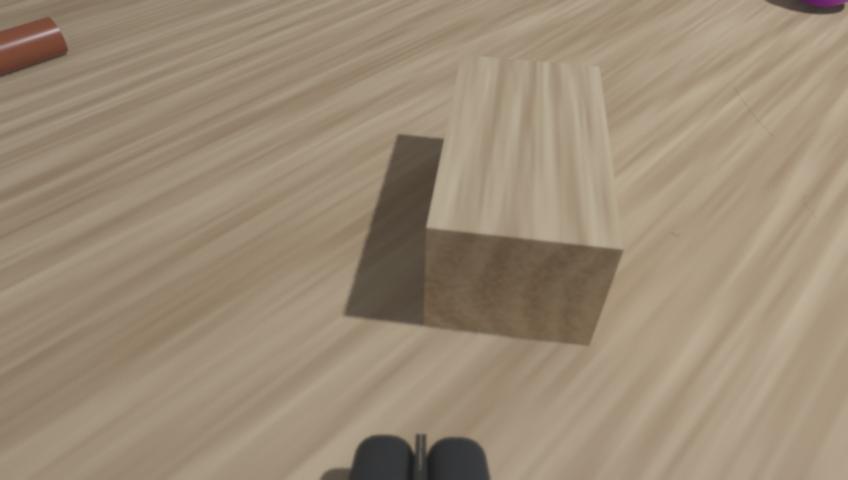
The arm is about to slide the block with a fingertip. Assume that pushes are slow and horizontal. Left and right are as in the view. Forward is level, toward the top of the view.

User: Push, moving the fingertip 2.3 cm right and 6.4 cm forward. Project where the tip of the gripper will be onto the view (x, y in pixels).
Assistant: (499, 248)

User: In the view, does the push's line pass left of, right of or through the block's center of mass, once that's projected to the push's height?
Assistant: Through it

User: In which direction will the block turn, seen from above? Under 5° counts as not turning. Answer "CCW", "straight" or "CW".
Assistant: straight
